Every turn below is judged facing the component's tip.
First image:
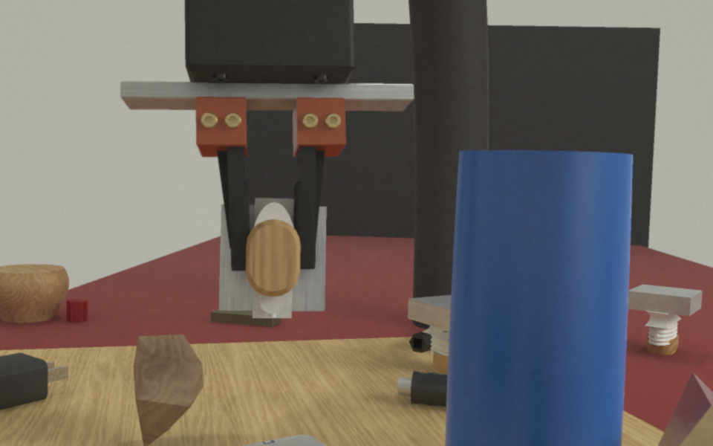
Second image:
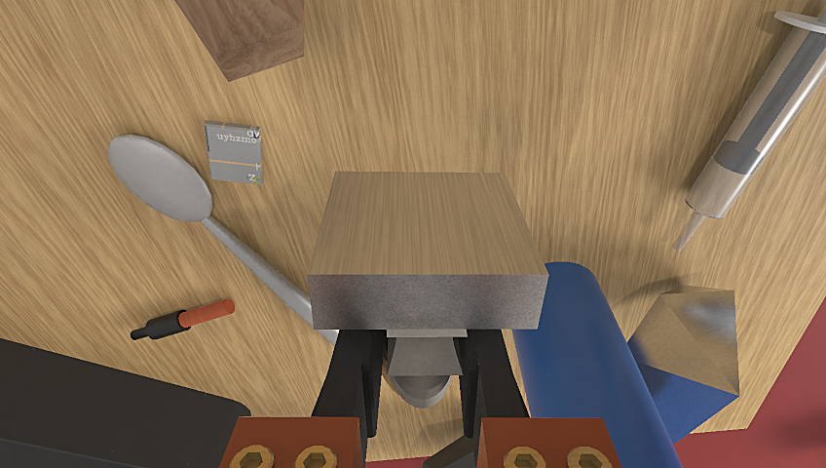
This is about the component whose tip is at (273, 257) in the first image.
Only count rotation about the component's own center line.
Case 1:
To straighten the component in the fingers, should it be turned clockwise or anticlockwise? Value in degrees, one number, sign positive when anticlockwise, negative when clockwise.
2.1
